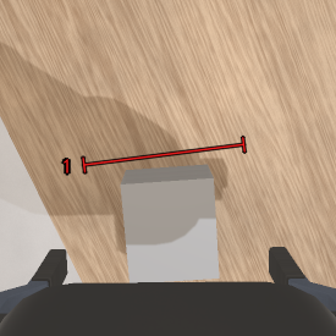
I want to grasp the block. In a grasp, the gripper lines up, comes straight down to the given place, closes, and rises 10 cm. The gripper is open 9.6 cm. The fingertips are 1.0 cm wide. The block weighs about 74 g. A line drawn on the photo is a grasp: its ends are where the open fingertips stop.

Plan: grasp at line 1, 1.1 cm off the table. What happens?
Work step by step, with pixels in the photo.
Open fingertips: (84, 164) and (243, 144)
Way in: clear.
Between the pads: nothing. They close 0.4 cm to the side of it.
Answer: The fingers miss it, and close on air.
